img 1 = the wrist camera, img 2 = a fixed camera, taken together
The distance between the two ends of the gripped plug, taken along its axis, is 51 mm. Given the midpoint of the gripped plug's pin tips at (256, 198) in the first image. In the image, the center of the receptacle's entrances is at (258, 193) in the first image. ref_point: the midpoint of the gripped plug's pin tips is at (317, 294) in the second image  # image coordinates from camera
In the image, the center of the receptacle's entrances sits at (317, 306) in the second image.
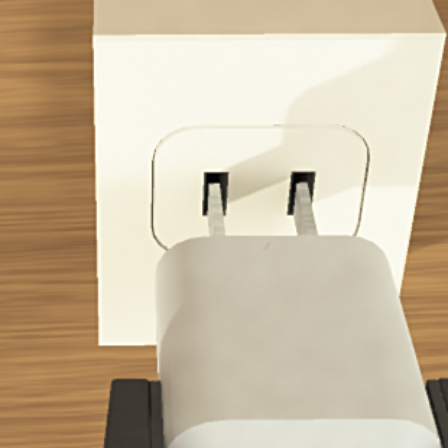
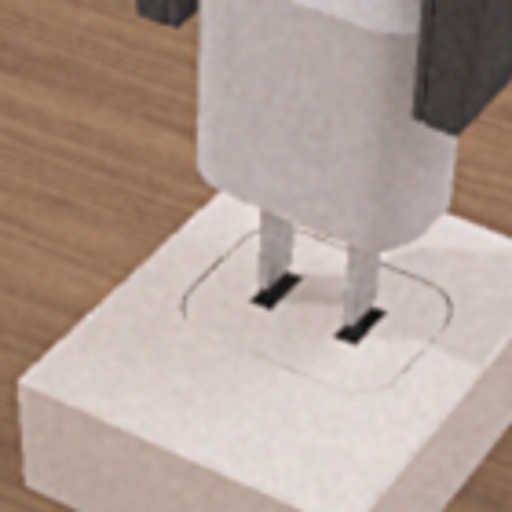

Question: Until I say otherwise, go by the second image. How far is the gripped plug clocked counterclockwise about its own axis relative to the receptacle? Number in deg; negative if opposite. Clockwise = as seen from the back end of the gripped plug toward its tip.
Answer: 0

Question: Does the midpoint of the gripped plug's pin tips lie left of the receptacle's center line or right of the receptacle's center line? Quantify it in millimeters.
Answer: 0.2 mm left

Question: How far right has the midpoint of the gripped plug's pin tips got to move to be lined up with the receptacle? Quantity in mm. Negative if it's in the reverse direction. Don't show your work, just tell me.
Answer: +0.2

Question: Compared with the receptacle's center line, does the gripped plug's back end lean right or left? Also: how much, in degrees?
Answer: 0°

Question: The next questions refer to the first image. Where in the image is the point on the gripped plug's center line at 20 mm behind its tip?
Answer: (272, 294)

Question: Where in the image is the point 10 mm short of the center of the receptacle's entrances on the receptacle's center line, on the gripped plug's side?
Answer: (265, 239)

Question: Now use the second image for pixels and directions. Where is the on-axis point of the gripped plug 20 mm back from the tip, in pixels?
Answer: (324, 169)

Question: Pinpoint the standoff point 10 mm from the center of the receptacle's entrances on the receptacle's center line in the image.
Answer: (321, 246)

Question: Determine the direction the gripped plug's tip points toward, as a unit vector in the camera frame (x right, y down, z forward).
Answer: [-0.08, 0.71, 0.69]

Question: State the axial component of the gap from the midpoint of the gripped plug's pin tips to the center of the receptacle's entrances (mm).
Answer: 1.5

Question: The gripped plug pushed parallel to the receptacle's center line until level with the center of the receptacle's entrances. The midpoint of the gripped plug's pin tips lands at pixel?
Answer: (316, 303)

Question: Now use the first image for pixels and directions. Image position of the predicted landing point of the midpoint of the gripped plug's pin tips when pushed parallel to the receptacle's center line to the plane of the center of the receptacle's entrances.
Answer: (255, 191)
